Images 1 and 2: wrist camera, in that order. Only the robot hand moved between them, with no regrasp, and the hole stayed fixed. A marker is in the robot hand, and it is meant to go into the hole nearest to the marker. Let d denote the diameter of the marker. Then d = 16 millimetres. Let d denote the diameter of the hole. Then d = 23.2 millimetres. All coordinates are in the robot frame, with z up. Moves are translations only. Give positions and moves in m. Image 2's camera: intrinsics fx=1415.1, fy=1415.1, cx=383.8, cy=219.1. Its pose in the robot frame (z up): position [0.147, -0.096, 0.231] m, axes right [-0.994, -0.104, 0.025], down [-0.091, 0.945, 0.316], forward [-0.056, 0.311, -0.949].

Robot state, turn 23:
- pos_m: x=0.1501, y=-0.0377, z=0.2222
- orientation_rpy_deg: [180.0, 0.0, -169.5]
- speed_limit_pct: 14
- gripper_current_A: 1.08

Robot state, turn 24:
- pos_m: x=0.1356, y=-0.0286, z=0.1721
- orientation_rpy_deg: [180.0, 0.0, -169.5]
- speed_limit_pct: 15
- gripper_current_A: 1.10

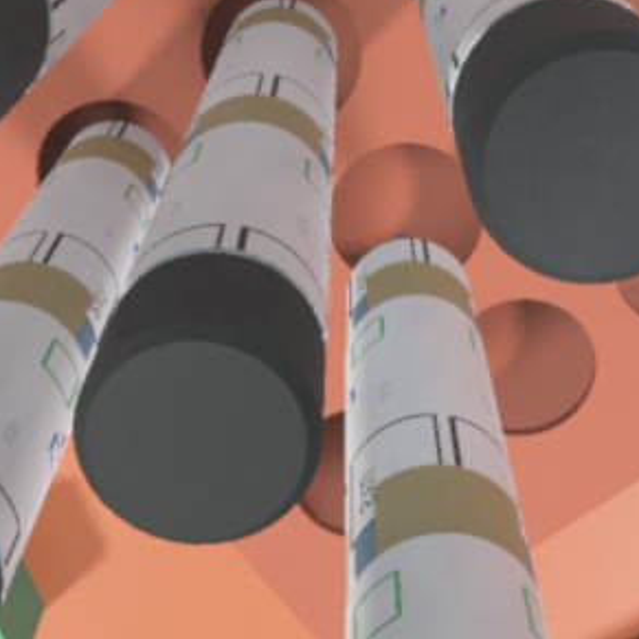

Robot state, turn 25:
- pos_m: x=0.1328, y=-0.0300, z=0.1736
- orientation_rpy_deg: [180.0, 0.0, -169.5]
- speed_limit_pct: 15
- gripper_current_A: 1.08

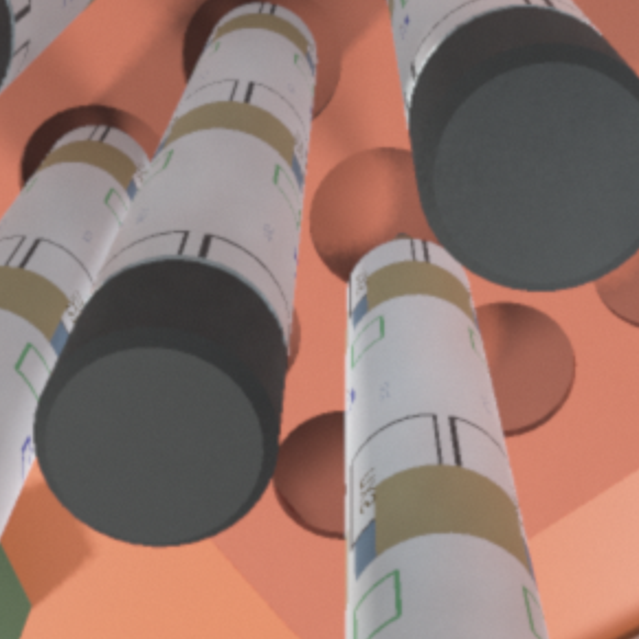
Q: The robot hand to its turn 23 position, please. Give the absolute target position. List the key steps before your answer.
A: Now at x=0.1328, y=-0.0300, z=0.1736
Move by x=0.0173, y=-0.0077, z=0.0486
x: 0.1328 + 0.0173 = 0.1501
y: -0.0300 - 0.0077 = -0.0377
z: 0.1736 + 0.0486 = 0.2222
So: x=0.1501, y=-0.0377, z=0.2222
